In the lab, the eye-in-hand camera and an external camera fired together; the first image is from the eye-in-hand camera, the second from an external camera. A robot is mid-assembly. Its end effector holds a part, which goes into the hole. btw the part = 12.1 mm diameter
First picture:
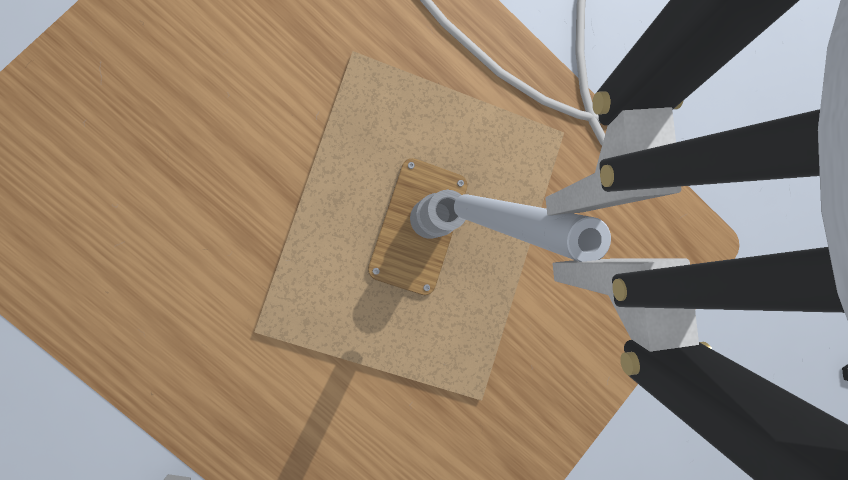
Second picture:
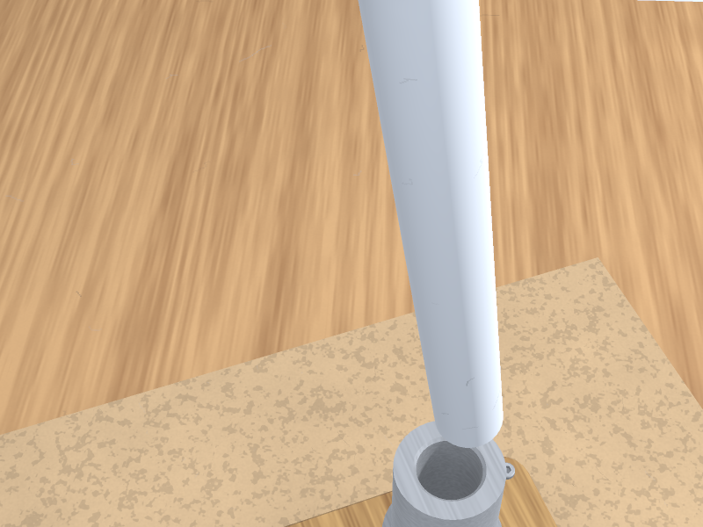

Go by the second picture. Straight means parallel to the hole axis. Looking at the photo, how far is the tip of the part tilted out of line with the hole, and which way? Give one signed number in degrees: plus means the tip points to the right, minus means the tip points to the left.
6°

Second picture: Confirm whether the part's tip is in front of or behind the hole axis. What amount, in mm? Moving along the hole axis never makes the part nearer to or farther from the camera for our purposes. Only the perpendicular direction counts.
3.0 mm in front

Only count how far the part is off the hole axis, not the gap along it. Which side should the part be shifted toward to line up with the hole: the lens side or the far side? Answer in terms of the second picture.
the far side

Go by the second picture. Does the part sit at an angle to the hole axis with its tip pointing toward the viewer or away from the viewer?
Away

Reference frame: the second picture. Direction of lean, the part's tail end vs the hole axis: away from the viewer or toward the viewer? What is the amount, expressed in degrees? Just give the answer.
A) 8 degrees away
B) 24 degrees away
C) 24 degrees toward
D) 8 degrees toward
D
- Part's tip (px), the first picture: (465, 206)
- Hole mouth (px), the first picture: (448, 209)
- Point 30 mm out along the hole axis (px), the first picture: (461, 203)
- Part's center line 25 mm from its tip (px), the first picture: (479, 210)
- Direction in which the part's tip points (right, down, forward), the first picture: [-0.16, -0.14, 0.98]
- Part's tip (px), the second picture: (468, 416)
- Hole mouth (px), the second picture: (449, 468)
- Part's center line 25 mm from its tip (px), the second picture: (460, 347)
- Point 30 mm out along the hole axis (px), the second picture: (459, 381)
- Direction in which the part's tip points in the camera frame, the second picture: [0.14, 0.56, 0.82]
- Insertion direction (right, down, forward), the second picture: [0.02, 0.66, 0.75]
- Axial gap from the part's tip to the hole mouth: 24.1 mm
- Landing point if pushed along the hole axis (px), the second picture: (460, 483)
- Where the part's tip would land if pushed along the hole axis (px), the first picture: (454, 211)

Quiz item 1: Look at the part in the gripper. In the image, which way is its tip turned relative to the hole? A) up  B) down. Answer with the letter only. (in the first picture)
A

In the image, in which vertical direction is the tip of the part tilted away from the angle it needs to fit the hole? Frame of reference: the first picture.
Up

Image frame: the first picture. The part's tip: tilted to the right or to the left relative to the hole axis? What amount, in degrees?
1 degree left
